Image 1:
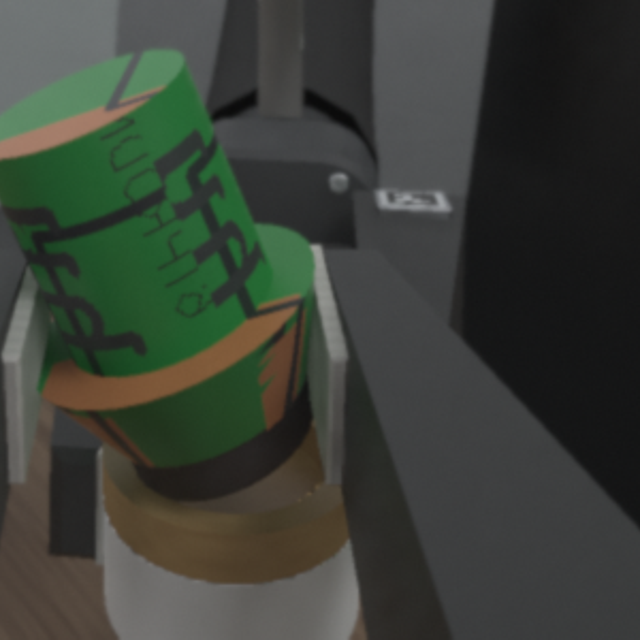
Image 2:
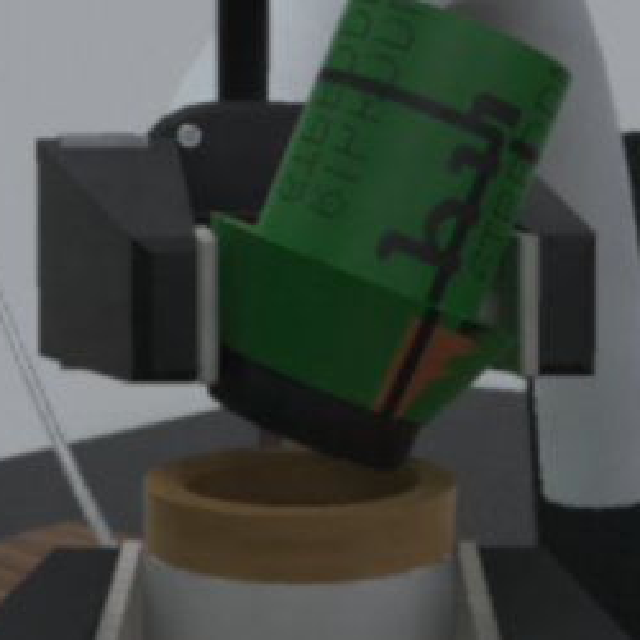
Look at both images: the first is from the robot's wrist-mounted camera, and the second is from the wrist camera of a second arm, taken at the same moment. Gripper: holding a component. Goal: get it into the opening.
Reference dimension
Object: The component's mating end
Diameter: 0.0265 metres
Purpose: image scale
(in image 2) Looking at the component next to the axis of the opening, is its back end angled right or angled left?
Right
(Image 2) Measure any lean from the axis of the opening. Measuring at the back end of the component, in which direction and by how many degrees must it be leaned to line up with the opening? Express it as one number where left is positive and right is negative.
+22°
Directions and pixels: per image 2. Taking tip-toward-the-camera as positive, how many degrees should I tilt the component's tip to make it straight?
-2 degrees
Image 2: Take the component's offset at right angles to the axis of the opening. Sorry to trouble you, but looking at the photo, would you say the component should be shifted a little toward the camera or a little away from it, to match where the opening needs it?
toward
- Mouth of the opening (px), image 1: [232, 444]
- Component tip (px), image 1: [227, 434]
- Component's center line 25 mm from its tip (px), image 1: [157, 278]
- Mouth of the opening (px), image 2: [299, 476]
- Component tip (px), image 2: [302, 428]
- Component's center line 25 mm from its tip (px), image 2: [379, 238]
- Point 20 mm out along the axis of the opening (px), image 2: [299, 309]
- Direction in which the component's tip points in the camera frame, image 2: [-0.37, 0.93, 0.01]
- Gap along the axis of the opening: 4.8 mm
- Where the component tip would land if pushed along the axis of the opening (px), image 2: [302, 468]
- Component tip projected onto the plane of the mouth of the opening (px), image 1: [227, 465]
